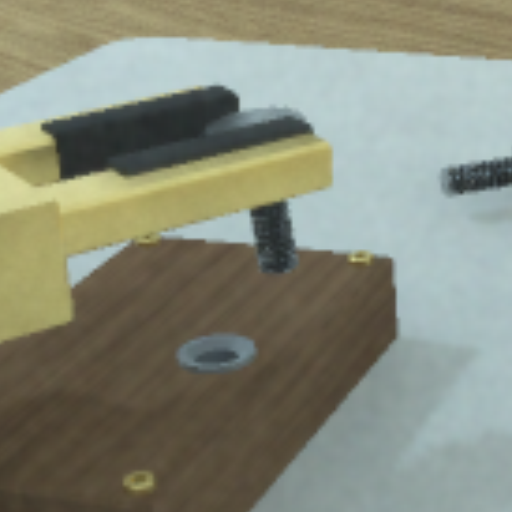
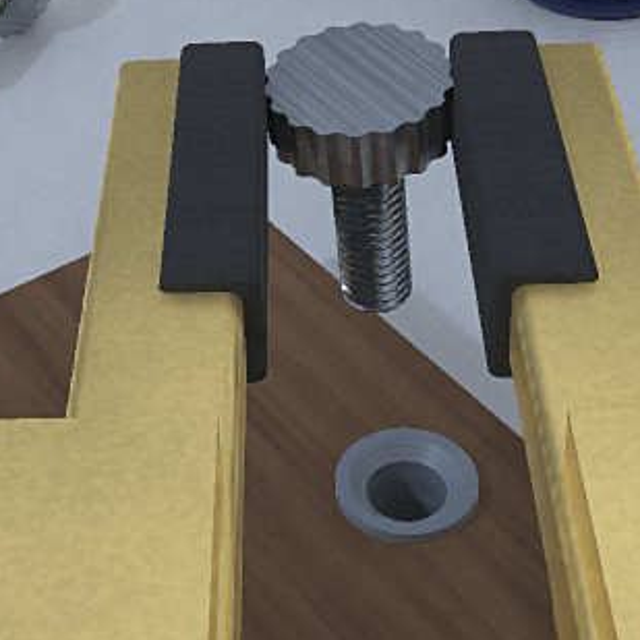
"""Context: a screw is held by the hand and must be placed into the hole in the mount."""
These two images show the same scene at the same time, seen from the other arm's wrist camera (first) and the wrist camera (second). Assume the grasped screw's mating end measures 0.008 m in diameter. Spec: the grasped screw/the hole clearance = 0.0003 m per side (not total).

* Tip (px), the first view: (279, 267)
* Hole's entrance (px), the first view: (216, 350)
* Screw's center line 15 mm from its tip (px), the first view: (266, 196)
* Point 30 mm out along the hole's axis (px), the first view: (199, 205)
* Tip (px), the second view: (376, 290)
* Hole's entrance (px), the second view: (406, 479)
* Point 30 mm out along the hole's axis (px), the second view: (403, 262)
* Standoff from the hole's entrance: 12.1 mm
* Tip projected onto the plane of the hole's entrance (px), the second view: (379, 370)
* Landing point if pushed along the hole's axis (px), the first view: (284, 323)
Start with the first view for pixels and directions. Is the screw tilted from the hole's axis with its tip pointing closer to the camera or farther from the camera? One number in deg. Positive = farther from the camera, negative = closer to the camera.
-1
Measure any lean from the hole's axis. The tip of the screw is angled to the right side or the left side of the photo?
It is angled to the right side.
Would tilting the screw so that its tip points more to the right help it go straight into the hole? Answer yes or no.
no
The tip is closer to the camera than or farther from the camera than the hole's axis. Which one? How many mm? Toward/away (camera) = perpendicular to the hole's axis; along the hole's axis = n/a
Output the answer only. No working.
9.7 mm farther
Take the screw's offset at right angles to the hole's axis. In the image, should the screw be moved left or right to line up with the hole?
Left
